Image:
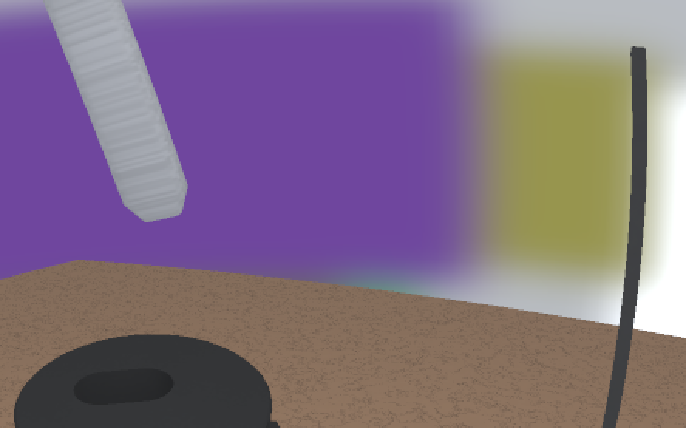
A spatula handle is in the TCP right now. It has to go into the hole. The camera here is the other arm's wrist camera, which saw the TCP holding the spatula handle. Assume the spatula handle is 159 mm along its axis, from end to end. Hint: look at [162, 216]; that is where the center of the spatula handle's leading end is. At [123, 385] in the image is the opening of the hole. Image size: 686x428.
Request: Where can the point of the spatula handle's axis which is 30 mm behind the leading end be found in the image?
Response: [99, 45]
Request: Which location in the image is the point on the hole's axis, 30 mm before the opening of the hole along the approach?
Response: [108, 218]
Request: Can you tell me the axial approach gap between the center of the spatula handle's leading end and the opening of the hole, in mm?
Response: 26.1 mm
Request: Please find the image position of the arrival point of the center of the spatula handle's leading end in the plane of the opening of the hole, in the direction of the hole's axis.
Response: [169, 351]
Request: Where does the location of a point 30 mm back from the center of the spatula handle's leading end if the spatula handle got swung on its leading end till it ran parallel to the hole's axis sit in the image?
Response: [151, 34]
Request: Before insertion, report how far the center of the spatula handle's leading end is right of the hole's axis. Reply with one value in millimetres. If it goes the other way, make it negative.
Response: 8.5
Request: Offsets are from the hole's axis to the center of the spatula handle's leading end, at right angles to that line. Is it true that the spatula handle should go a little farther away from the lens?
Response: No
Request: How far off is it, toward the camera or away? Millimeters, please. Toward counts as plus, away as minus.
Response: -10.3 mm
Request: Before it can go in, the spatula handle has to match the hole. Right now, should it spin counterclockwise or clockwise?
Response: counterclockwise
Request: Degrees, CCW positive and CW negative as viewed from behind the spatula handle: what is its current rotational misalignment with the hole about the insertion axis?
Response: -19°
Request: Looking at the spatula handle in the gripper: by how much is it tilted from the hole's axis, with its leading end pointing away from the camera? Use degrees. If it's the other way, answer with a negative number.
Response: 0
